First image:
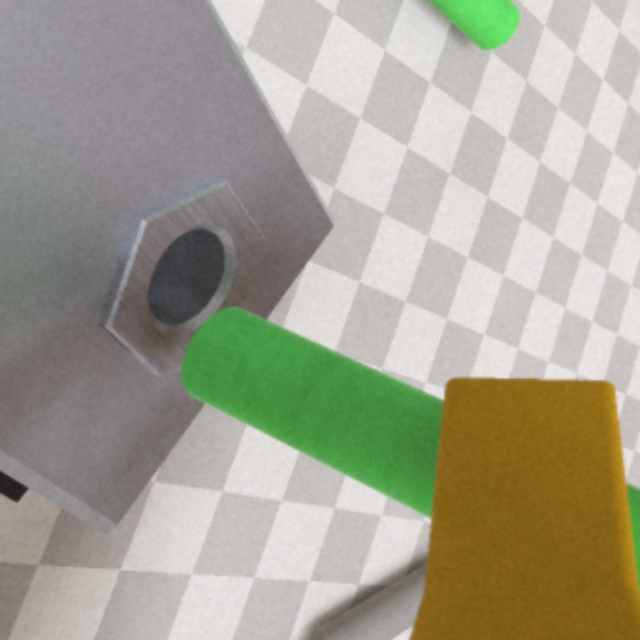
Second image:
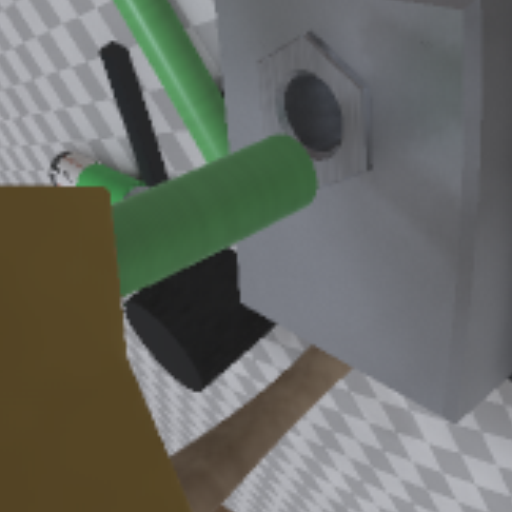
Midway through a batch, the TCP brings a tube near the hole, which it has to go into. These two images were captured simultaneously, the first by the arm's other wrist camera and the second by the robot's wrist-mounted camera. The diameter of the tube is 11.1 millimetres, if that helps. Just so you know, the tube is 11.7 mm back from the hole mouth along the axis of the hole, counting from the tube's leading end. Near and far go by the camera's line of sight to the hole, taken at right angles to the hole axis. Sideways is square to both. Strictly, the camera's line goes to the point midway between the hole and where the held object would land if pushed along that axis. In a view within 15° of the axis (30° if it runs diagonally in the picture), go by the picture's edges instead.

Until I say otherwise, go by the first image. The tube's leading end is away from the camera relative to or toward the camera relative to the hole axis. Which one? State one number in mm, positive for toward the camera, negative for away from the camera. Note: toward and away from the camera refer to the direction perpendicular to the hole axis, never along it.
+4.5
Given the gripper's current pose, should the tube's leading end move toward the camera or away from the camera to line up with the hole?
away
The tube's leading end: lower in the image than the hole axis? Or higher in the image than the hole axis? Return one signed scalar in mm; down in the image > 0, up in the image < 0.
+6.5
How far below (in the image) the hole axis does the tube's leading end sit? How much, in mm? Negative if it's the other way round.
+6.5
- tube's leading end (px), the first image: [218, 352]
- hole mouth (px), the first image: [194, 279]
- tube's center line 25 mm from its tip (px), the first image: [398, 439]
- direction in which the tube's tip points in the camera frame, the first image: [-0.87, -0.30, 0.39]
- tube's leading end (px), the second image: [288, 171]
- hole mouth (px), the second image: [308, 115]
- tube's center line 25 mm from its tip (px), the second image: [143, 239]
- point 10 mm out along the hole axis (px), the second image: [260, 136]
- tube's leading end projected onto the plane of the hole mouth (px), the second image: [344, 143]
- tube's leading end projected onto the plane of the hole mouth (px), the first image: [145, 317]
